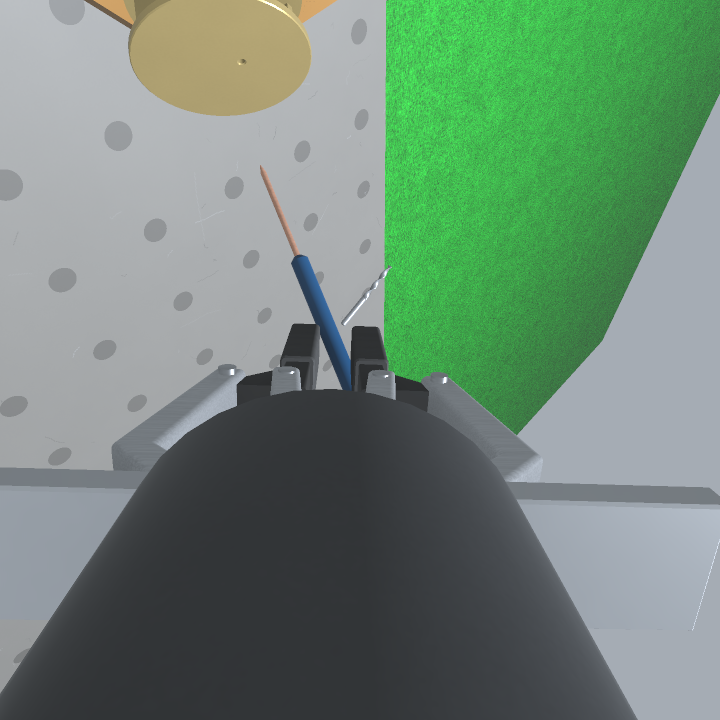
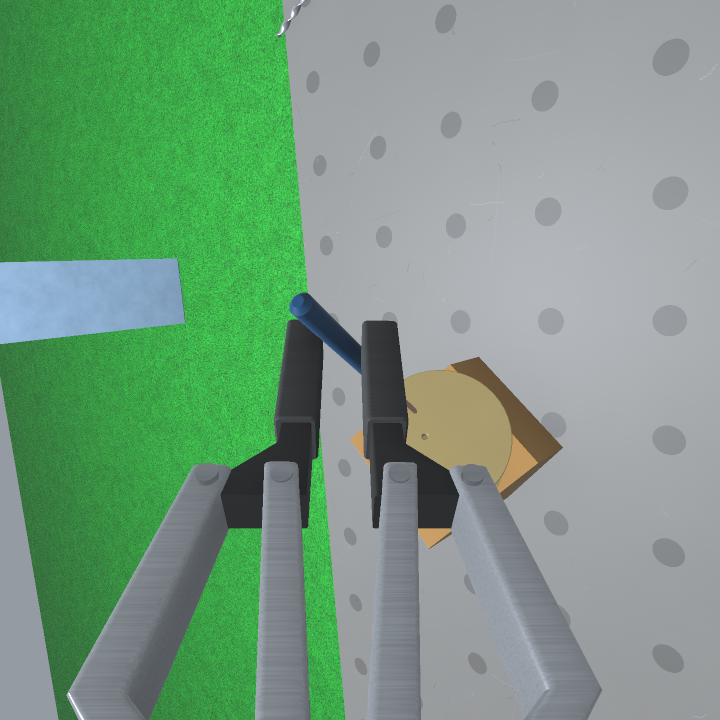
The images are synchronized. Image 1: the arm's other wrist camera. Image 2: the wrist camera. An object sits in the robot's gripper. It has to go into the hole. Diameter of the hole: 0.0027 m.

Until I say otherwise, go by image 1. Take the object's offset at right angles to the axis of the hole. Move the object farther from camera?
Yes
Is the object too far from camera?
No
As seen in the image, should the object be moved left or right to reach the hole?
Left
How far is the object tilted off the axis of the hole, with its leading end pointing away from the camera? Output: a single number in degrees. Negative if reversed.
2
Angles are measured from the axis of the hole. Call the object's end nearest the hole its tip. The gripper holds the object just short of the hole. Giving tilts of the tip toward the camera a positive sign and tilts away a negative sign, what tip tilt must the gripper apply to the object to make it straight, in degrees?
+2°
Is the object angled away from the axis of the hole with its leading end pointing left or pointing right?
left
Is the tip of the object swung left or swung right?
It's swung left.
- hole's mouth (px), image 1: [241, 62]
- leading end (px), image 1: [260, 165]
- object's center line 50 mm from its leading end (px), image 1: [310, 287]
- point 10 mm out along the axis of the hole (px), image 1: [245, 85]
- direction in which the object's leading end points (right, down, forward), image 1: [-0.38, -0.92, 0.12]
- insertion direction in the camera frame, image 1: [-0.16, -0.98, 0.13]
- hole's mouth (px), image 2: [424, 436]
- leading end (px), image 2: [416, 412]
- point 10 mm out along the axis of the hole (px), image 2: [423, 430]
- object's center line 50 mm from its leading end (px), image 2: [371, 371]
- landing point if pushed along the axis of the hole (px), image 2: [422, 441]
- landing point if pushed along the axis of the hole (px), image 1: [244, 57]
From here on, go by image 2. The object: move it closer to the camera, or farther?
Farther
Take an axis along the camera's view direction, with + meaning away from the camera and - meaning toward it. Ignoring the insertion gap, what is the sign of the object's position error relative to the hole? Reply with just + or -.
-
